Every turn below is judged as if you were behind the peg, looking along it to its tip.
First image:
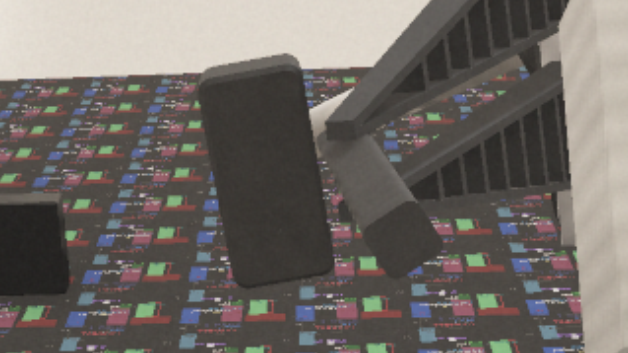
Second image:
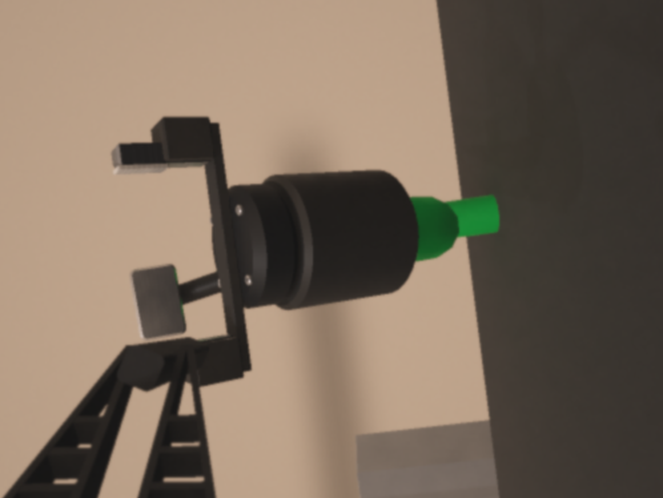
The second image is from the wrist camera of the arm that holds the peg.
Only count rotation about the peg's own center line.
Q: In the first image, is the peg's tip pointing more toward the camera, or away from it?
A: toward
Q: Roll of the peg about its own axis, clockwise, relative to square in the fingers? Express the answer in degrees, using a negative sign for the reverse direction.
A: 24.1
